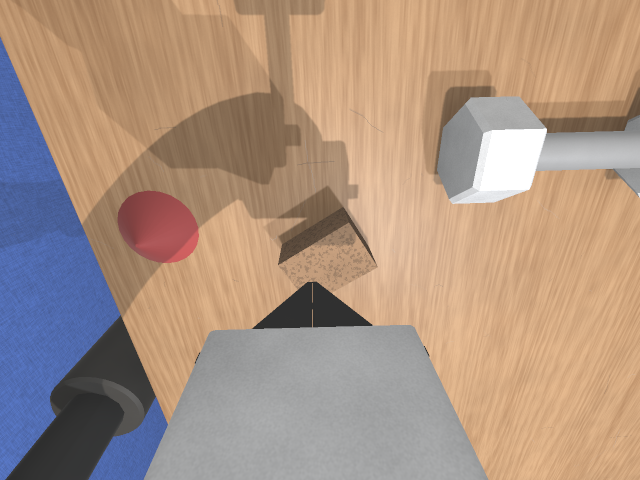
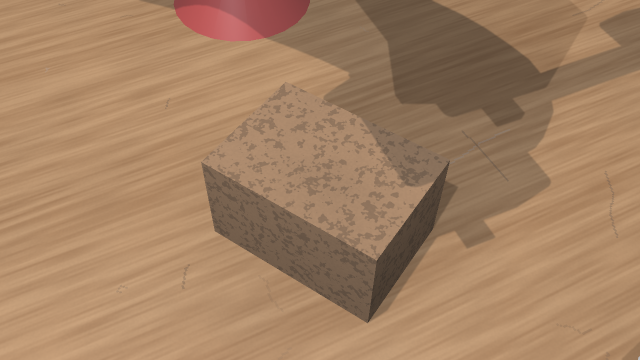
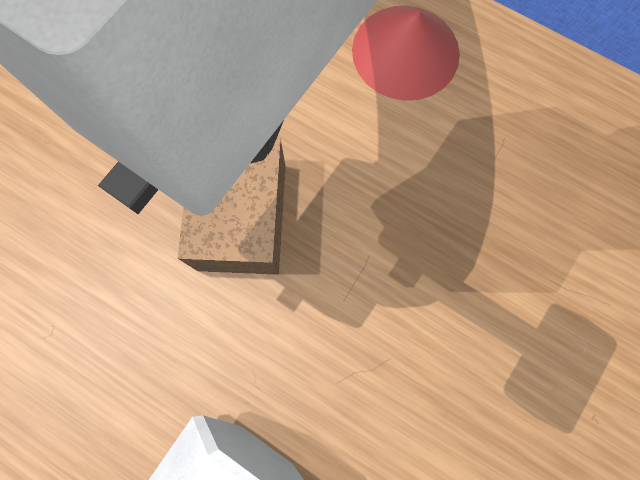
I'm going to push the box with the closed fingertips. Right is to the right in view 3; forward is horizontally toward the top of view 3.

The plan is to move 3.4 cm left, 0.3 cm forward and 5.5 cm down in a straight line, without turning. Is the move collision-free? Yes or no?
No
